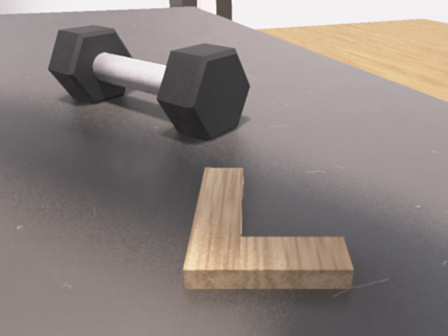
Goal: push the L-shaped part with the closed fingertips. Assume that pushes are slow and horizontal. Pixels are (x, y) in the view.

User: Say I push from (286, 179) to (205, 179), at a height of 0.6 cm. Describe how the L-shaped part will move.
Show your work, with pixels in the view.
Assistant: In the view, it goes mostly left.
The center of mass is at (241, 231).
The push's line passes above the center of mass.
Pushing left, above the center of mass, turns it counterclockwise.
Answer: It slides, and turns counterclockwise by about 25° (seen from above).
